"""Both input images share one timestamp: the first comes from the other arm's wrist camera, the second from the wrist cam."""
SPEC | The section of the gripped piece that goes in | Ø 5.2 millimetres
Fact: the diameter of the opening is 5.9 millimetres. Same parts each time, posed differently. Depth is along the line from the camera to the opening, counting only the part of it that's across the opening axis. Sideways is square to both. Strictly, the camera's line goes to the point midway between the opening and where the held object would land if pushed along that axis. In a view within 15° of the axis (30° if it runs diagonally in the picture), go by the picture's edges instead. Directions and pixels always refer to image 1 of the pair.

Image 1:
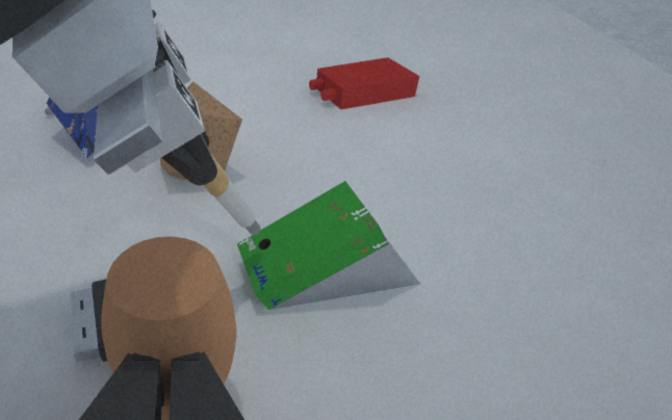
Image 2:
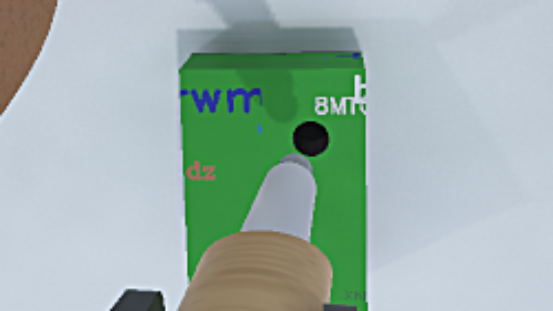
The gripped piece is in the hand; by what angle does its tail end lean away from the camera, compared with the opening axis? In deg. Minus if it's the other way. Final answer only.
-3
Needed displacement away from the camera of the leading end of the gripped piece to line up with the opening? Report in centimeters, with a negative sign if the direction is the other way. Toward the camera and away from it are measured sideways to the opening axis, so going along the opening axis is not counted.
+0.21
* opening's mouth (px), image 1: (264, 244)

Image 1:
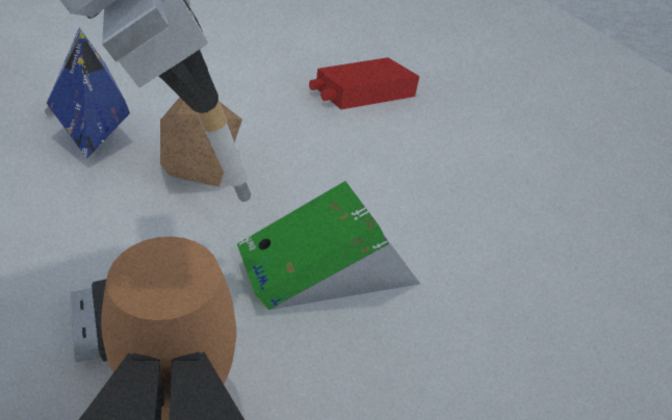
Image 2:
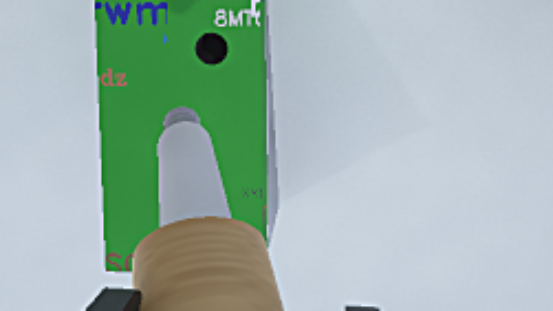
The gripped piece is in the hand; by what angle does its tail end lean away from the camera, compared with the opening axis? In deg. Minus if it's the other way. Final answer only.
+12
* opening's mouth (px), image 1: (264, 244)

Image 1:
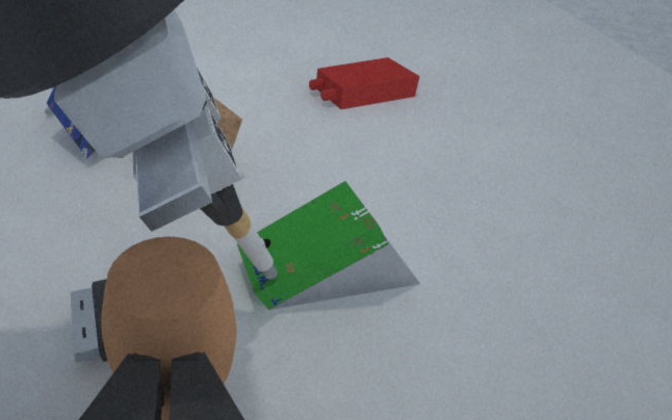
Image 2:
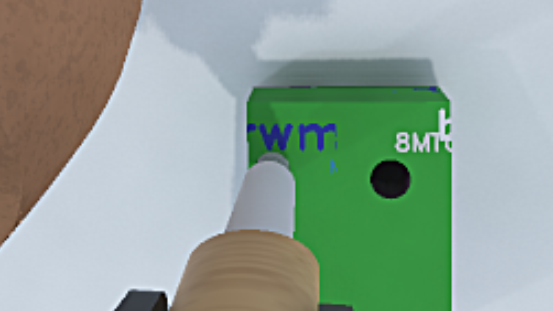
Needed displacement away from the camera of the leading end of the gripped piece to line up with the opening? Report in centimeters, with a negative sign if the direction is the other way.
+1.64
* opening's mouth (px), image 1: (264, 244)

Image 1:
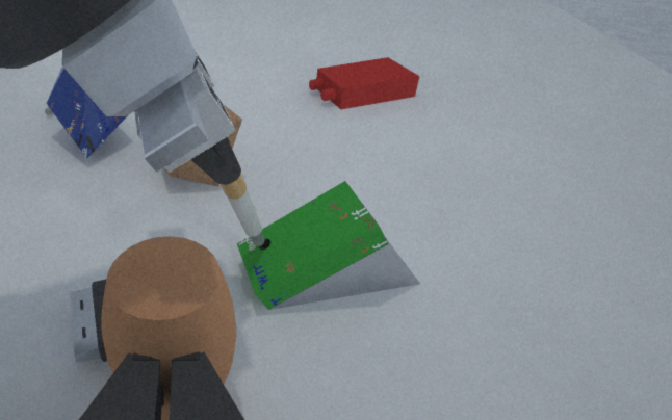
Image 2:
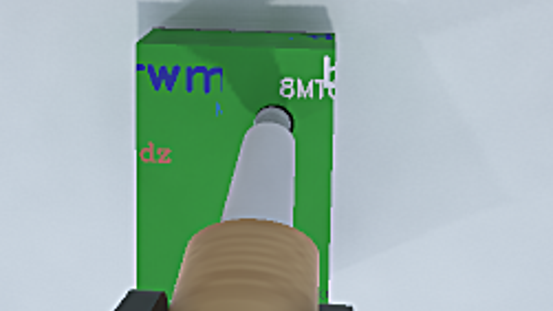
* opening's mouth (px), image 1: (264, 244)

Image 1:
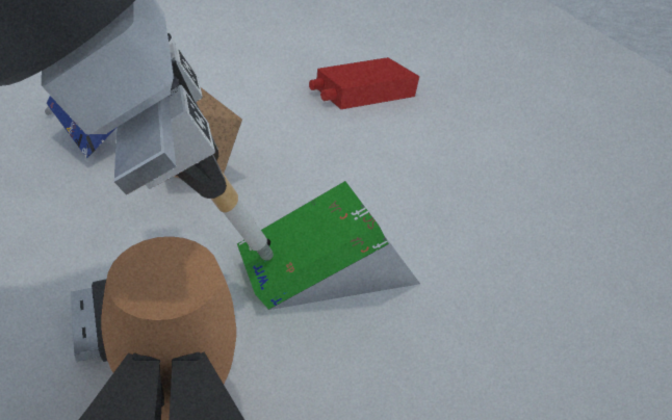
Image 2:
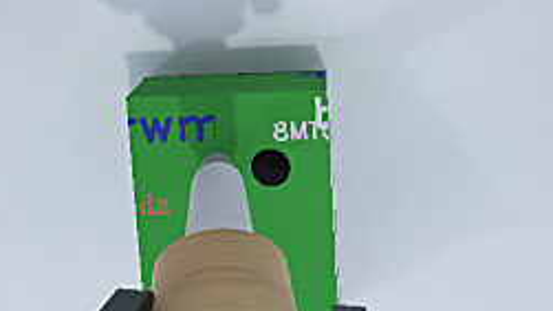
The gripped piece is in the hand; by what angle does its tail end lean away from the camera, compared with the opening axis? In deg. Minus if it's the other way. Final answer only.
+8
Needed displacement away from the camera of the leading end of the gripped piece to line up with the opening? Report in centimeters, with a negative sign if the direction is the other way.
+0.77
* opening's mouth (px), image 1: (264, 244)

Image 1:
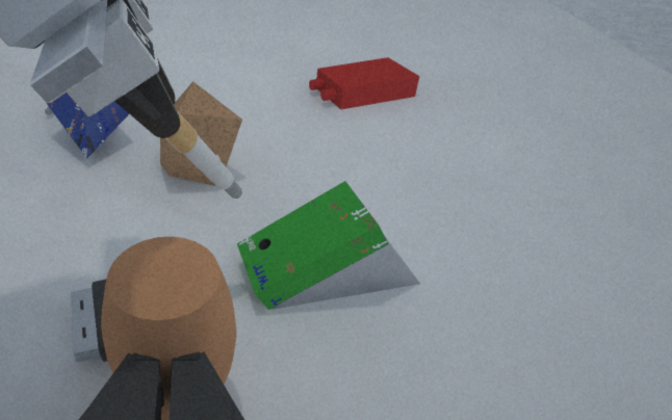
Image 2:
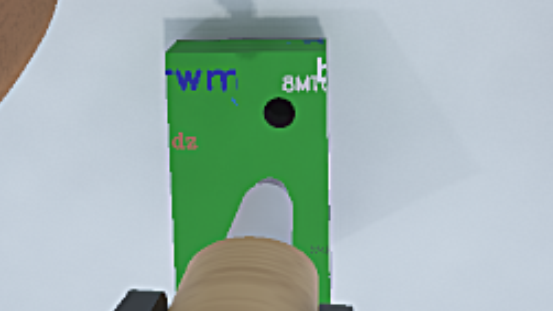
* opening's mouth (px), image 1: (264, 244)
